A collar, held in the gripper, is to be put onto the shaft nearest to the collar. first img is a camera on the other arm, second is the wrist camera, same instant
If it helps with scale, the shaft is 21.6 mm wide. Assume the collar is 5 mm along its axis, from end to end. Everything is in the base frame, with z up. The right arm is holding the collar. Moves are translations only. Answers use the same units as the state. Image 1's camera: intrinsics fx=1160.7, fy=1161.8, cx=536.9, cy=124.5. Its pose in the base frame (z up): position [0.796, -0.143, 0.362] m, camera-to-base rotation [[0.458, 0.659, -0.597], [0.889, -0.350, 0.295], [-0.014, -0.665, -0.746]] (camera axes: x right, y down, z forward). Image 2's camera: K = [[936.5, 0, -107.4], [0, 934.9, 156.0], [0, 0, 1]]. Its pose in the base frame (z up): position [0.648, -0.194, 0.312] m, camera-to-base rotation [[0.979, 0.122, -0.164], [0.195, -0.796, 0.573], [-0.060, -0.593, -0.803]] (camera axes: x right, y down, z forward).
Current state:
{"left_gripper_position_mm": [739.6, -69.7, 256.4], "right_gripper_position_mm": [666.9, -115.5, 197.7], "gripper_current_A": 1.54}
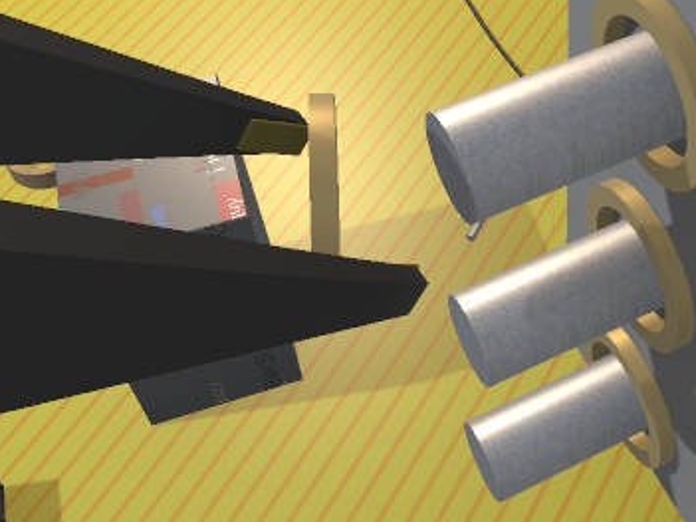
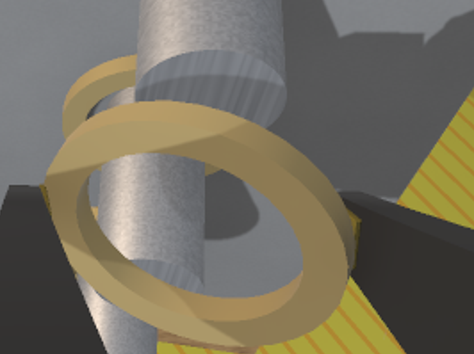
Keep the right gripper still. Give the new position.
[666.9, -115.5, 197.7]
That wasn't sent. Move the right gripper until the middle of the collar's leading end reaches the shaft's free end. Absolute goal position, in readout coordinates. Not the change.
[668.6, -94.7, 199.0]
